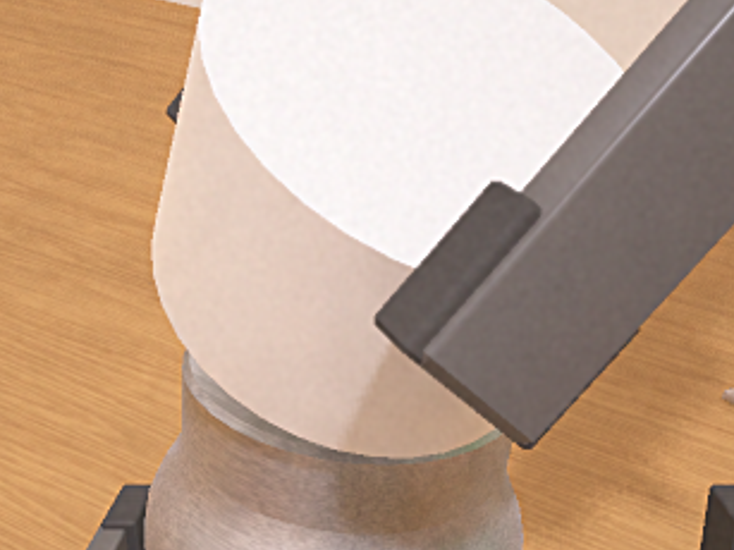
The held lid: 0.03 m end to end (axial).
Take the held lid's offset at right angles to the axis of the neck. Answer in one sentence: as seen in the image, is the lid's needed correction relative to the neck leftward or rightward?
Its needed correction is rightward.
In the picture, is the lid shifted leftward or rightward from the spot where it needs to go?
It's shifted leftward.
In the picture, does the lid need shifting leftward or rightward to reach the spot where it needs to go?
It needs shifting rightward.
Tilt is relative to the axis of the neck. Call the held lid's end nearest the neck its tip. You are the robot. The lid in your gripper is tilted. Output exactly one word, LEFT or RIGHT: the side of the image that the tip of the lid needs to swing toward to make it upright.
RIGHT
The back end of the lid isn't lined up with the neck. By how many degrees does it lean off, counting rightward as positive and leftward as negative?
+14°
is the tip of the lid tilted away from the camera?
yes
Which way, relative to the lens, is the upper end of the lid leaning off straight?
Toward the lens
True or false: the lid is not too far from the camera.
True
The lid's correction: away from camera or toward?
Away from the camera.
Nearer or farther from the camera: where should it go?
farther
